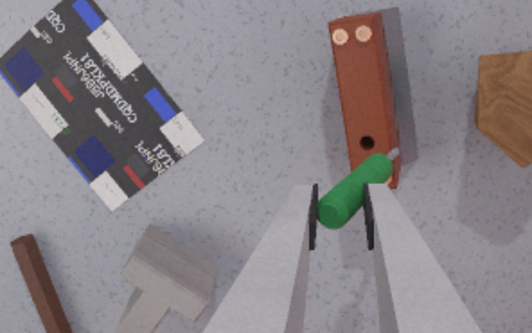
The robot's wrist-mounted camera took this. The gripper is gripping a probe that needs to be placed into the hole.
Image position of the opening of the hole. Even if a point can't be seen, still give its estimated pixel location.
[367, 143]
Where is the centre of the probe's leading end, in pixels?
[398, 148]
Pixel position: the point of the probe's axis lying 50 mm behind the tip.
[354, 191]
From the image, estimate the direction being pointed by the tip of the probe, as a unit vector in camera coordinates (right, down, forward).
[0.49, -0.31, 0.81]
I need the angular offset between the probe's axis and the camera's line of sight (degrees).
21.4 degrees
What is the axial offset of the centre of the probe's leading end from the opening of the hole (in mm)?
0.2 mm
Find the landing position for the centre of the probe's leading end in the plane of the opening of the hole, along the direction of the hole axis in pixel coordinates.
[398, 148]
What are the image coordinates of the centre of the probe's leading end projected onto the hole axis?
[367, 143]
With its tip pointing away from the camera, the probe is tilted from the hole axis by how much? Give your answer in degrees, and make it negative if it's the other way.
-2.8
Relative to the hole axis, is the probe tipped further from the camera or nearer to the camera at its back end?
Further
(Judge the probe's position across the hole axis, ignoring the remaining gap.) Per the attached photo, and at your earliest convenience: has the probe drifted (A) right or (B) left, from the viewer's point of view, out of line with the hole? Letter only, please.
A
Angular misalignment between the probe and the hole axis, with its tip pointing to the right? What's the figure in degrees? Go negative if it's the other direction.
11.7
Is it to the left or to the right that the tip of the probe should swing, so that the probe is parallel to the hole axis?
Left
